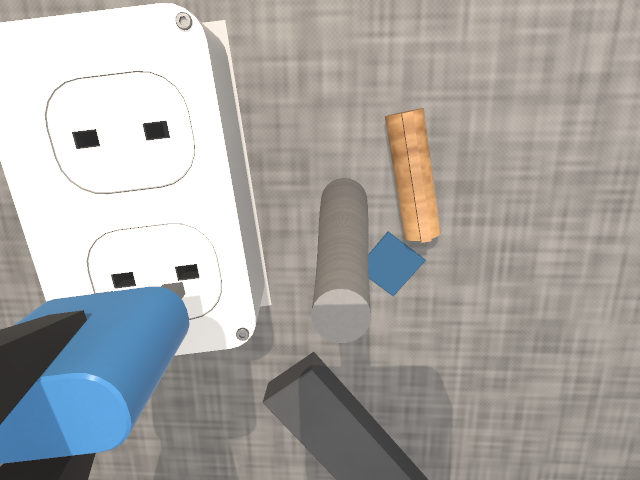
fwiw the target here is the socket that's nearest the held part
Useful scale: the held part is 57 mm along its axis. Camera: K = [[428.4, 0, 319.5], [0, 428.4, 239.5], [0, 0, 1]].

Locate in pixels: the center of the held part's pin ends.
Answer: (139, 292)
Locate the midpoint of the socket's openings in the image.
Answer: (155, 276)
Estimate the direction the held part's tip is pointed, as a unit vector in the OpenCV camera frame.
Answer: [0.00, -0.31, 0.95]
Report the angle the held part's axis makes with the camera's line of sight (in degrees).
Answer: 33.3
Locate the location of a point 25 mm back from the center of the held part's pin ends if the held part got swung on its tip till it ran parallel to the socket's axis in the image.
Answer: (103, 332)
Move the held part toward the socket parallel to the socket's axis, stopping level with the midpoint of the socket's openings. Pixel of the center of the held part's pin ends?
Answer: (155, 276)
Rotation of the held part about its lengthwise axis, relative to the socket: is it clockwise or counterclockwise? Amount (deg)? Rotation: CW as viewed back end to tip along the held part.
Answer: 1.4° counterclockwise
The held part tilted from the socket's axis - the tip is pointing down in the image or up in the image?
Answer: up
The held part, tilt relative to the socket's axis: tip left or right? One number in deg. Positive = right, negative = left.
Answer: 2.1
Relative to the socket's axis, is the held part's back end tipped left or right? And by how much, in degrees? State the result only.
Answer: 2.1° left
